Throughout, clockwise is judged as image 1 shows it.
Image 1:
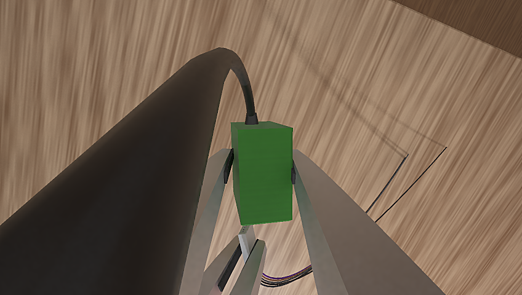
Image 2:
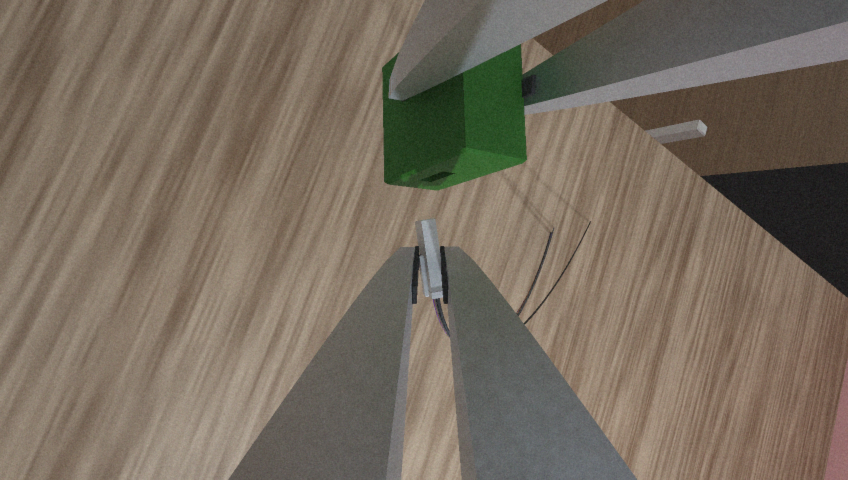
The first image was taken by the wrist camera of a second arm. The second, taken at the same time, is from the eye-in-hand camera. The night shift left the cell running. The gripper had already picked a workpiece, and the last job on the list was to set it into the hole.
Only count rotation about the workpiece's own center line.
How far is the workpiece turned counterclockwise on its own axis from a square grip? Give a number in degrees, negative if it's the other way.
+11
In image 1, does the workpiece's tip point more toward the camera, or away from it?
toward
